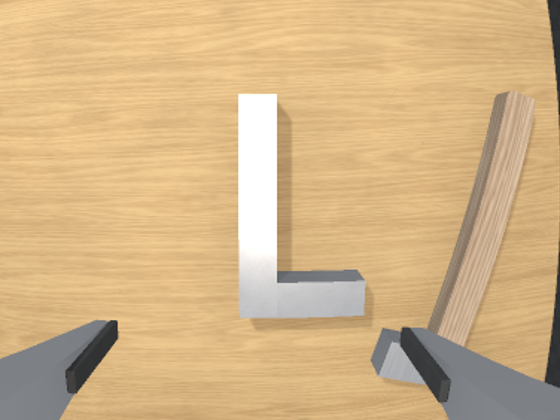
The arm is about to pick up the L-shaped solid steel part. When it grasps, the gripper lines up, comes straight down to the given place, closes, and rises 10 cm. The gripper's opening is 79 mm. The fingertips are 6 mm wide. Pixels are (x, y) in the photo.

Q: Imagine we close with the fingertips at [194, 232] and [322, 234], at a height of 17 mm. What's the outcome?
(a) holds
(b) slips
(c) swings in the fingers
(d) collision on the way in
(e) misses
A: a
